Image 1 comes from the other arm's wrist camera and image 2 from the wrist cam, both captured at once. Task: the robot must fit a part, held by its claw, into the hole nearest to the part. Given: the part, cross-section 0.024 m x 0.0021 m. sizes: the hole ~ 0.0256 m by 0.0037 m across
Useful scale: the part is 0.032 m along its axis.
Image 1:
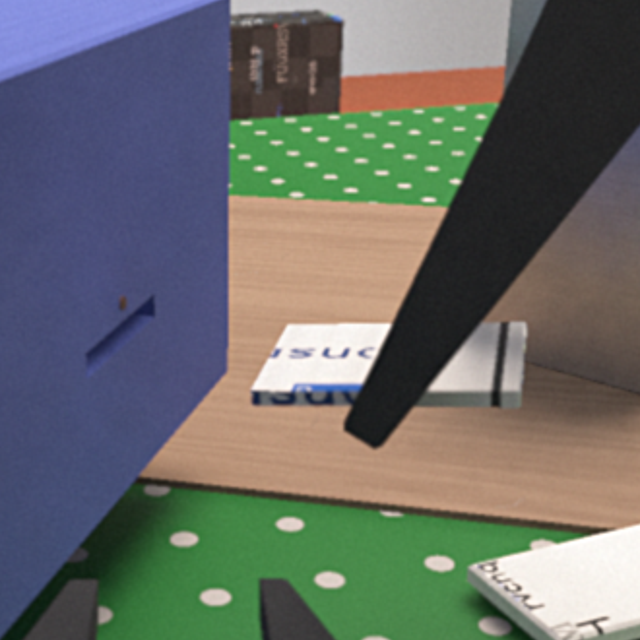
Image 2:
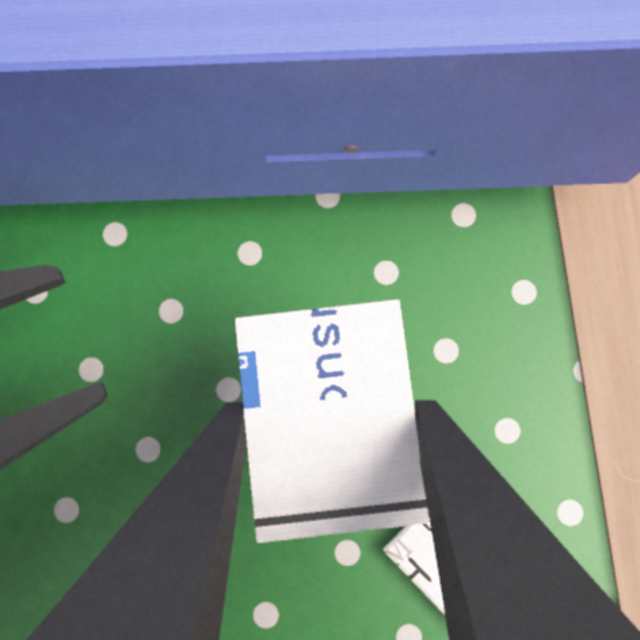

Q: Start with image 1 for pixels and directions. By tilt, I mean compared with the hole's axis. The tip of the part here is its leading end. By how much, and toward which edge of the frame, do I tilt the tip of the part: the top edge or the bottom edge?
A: 7° toward the top edge

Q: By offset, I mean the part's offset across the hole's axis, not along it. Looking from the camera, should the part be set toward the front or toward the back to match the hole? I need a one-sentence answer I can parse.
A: It should be set toward the back.

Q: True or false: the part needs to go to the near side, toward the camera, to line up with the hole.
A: False

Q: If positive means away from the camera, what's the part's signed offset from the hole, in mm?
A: -5.6 mm

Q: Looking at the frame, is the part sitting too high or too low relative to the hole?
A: Too low

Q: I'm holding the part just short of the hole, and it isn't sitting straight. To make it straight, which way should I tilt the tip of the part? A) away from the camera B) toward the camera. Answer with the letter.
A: A

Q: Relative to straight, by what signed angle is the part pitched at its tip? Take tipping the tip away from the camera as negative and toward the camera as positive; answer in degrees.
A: +2°

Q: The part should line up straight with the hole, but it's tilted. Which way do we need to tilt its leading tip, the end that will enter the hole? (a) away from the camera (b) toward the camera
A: a
